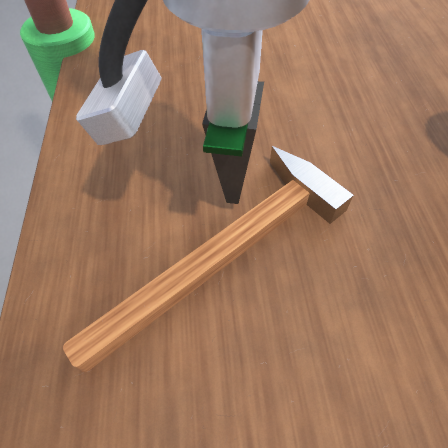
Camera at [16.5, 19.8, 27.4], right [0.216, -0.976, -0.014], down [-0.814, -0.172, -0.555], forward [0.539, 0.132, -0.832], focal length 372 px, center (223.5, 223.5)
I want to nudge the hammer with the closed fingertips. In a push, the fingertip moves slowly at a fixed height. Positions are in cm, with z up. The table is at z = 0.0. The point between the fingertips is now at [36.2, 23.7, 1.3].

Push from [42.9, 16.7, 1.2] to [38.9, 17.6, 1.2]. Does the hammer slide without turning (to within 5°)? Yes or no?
Yes
